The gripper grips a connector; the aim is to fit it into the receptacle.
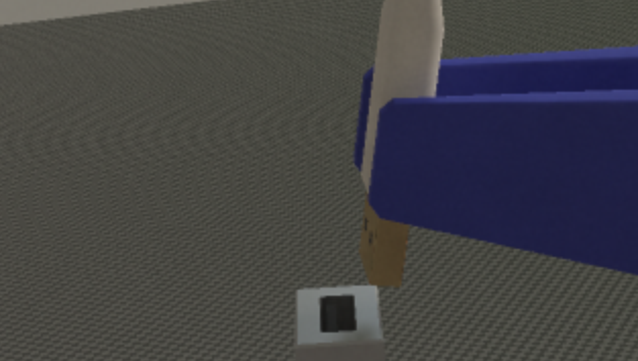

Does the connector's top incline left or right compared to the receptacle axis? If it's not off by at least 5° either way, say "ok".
right

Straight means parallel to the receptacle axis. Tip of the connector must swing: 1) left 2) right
2

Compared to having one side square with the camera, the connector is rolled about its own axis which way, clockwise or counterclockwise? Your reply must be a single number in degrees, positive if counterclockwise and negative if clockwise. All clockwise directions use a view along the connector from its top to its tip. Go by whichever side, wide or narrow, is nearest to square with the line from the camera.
+11

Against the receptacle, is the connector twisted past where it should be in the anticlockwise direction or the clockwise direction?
anticlockwise

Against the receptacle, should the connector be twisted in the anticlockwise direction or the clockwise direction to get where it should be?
clockwise

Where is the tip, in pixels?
[379, 269]

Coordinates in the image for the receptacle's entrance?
[337, 313]

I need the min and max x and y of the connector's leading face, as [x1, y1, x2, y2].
[358, 252, 401, 288]

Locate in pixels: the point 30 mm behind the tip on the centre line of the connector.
[406, 64]

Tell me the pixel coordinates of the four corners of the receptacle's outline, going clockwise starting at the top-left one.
[319, 296], [354, 294], [357, 330], [320, 333]

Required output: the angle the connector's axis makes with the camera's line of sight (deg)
68°

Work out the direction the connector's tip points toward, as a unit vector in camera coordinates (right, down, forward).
[-0.12, 0.94, 0.32]

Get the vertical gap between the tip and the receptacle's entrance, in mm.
6.5 mm

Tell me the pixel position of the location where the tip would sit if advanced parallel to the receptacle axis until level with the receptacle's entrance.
[381, 312]

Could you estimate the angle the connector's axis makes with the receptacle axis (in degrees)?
10°
